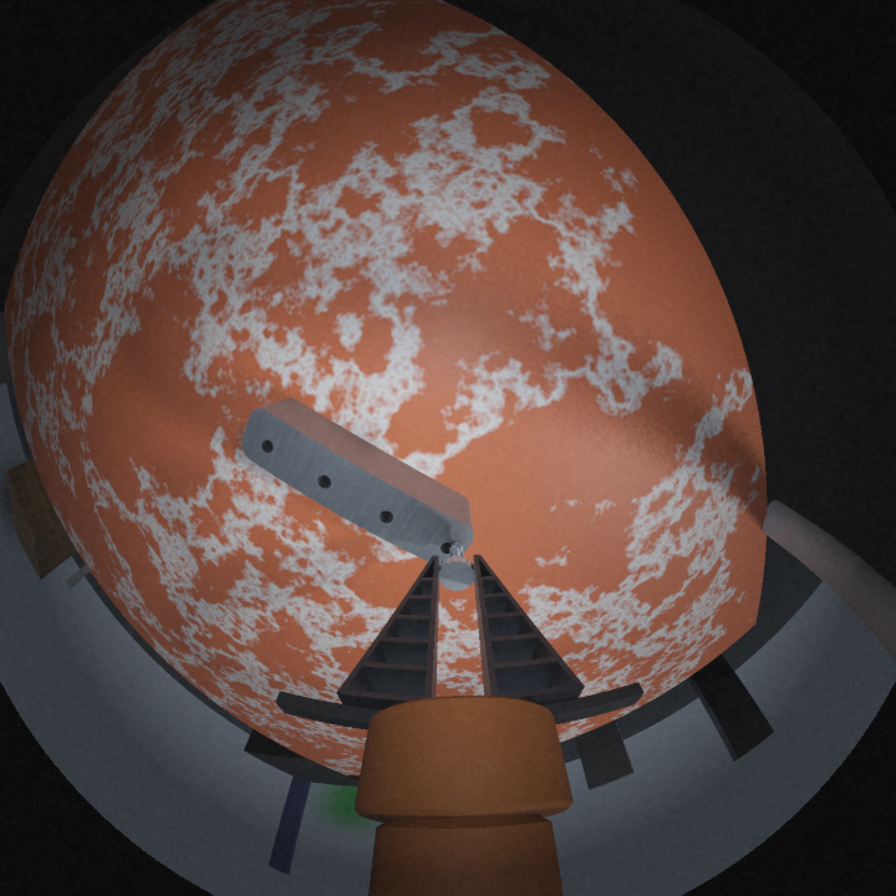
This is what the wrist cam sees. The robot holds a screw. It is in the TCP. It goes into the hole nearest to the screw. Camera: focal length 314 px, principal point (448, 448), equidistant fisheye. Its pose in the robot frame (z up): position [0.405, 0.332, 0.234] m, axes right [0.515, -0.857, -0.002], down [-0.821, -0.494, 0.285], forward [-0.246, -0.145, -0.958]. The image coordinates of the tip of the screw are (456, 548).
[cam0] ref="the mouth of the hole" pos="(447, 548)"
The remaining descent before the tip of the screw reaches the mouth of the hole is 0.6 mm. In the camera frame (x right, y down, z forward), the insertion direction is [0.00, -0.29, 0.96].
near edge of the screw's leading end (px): (456, 543)
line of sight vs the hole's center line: 35 deg
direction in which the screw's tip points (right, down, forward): [0.02, -0.18, 0.98]
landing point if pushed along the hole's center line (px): (456, 548)
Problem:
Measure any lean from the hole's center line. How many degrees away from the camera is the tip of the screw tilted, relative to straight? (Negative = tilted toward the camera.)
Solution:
6°
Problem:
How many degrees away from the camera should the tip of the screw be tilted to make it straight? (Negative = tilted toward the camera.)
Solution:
-6°
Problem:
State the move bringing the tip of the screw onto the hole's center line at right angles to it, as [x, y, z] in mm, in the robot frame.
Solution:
[-2.9, 4.6, 0.0]
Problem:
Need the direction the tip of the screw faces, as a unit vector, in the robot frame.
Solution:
[-0.09, -0.07, -0.99]
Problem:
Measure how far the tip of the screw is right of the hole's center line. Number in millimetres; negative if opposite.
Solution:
5.4
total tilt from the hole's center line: 6 deg
